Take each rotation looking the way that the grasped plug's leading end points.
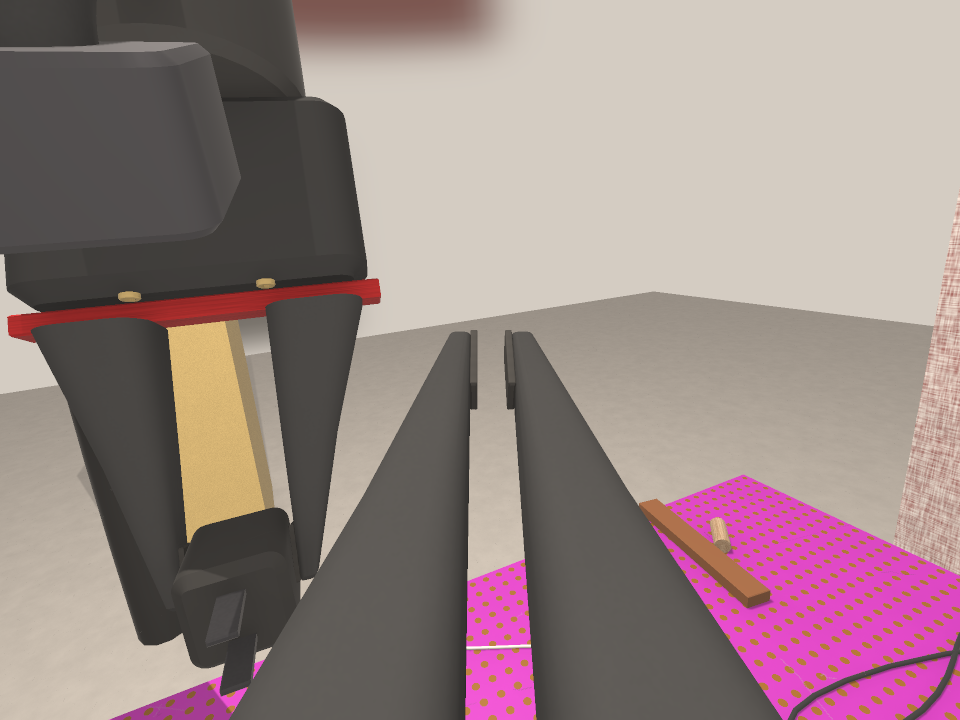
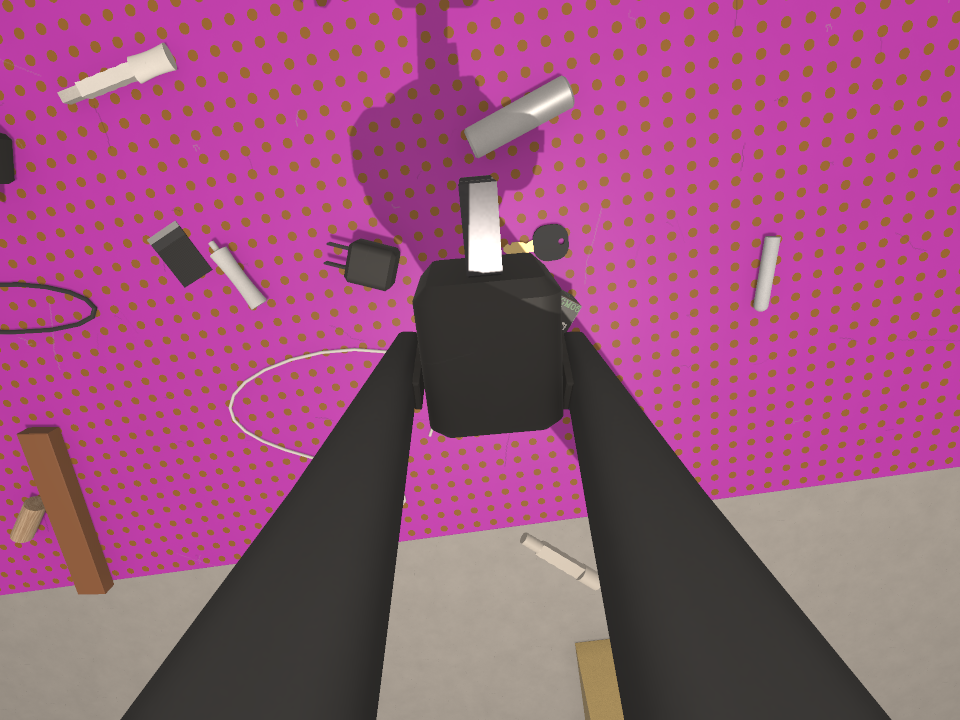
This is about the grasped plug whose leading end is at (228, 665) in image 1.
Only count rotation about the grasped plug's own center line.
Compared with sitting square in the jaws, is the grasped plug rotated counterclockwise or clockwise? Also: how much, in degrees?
clockwise, 1.6 deg
